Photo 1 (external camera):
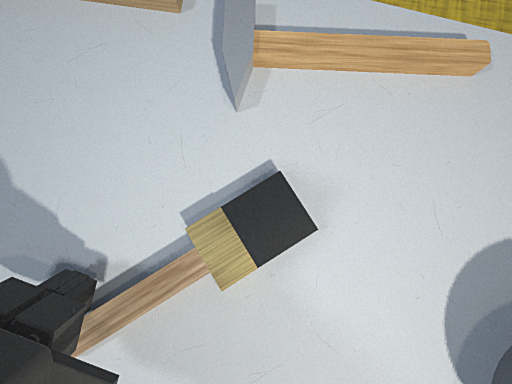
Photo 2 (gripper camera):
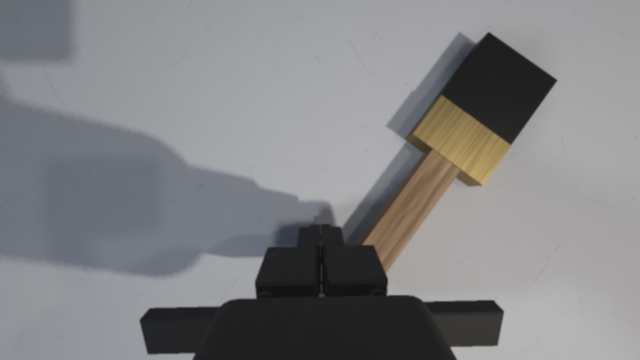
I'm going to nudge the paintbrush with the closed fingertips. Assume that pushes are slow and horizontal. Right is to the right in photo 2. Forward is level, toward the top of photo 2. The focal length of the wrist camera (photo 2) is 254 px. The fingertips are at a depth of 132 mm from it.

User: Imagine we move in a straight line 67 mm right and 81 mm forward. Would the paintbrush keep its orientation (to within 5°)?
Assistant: No

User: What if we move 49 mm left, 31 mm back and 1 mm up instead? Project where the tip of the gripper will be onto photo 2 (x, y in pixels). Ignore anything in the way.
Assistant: (222, 308)

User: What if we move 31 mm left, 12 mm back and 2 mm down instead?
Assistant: (260, 267)
